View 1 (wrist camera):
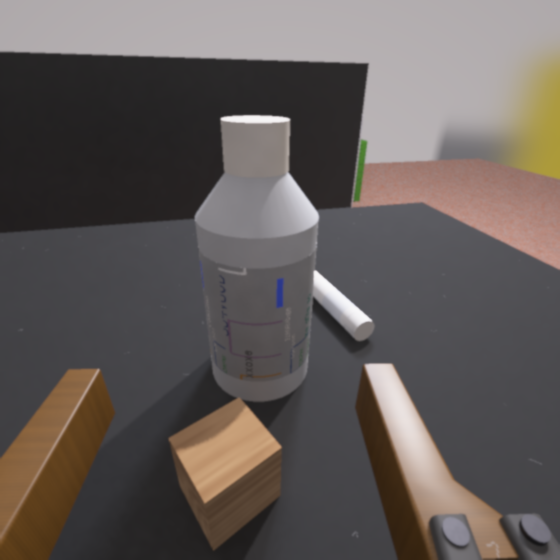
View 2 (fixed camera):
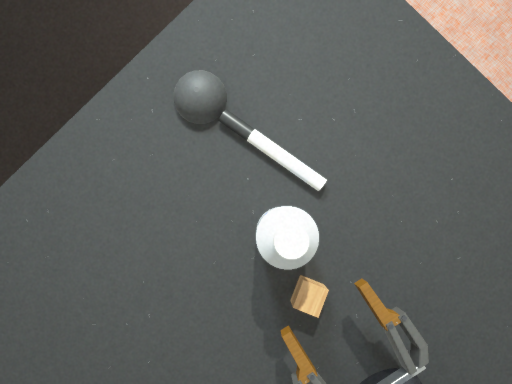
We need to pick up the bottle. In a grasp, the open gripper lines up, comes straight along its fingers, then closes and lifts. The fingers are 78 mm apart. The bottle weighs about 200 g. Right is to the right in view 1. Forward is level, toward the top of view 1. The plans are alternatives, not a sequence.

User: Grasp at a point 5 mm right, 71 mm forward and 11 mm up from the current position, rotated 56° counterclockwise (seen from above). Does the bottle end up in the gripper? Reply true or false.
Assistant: true

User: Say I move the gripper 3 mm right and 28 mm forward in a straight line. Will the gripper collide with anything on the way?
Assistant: No.

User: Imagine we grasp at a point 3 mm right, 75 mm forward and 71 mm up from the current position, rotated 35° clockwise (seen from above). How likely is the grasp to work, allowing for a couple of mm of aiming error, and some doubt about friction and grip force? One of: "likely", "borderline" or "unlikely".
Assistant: likely

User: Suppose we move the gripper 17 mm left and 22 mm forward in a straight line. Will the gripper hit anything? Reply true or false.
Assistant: false

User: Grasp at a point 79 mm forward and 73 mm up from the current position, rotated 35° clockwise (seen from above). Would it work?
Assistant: Yes

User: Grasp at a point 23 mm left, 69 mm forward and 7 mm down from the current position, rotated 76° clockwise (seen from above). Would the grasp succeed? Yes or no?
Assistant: No

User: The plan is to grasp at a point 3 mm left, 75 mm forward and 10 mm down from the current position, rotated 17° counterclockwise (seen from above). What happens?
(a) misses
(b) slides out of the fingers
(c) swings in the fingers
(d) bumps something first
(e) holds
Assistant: e

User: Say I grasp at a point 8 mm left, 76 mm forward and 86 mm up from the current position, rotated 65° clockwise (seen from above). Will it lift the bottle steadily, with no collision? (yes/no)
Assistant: no

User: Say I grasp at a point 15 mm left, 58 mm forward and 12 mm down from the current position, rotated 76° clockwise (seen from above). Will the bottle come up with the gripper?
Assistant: No
